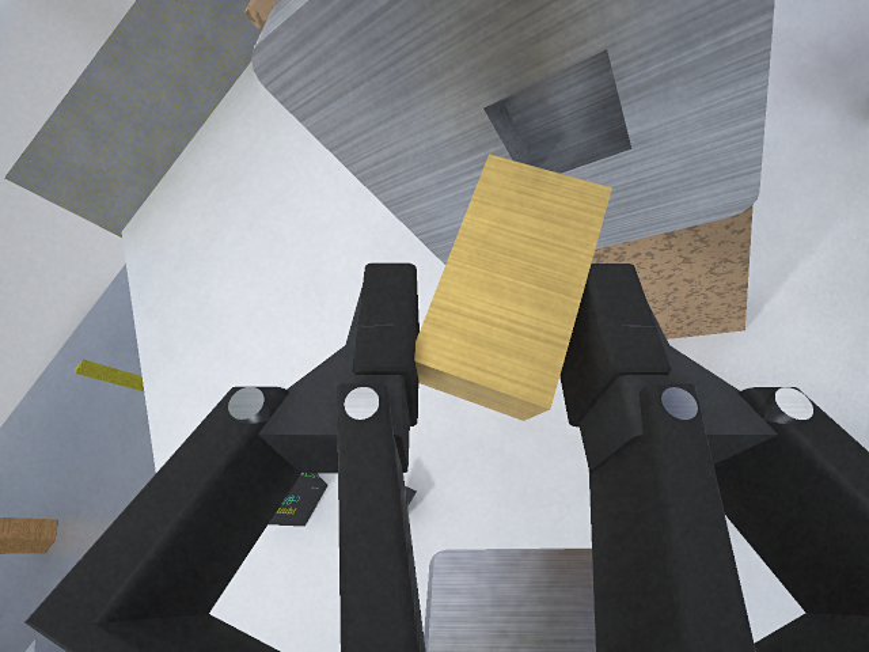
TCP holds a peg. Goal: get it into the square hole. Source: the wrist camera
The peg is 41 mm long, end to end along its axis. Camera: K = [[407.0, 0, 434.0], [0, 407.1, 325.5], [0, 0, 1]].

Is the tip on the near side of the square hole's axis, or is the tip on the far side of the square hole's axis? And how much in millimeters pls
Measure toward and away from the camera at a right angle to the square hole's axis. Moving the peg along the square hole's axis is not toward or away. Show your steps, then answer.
Tip at (536, 207), square hole at (559, 129)
Gap along the axis ≈ 16.6 mm
Pushed straight in, it lands at (536, 149)
Its miss has a component of 17.1 px to the far side
Scale that way ≈ 3.75 px/mm
Offset = 17.1 / 3.75 = 4.6 mm
Final answer: Far side, 4.6 mm

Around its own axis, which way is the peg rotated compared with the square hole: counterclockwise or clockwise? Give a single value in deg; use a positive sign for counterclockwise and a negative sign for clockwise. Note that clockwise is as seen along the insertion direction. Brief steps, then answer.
Across its tip, its midline runs from (483, 191) to (590, 222)
Matched to the square hole, that would run from (489, 210) to (592, 202)
So it's rolled about 33° clockwise
Final answer: -33

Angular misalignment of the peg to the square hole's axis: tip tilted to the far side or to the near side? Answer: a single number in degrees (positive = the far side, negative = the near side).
-4

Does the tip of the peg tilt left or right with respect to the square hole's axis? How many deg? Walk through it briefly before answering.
Tip at (536, 207)
30 mm back along its center line: (492, 336)
If it were straight, that would be at (536, 338)
The difference has a component of 44.2 px left
At about 5.51 px/mm, that's 44.2 / 5.51 = 8.0 mm
Its back end leans asin(8.0 / 30) = 15° that way, so its tip points right
Final answer: Right, 15°

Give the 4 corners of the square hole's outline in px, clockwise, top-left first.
(483, 108), (607, 49), (631, 148), (526, 185)

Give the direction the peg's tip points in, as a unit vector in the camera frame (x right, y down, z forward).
[0.34, -0.90, 0.27]
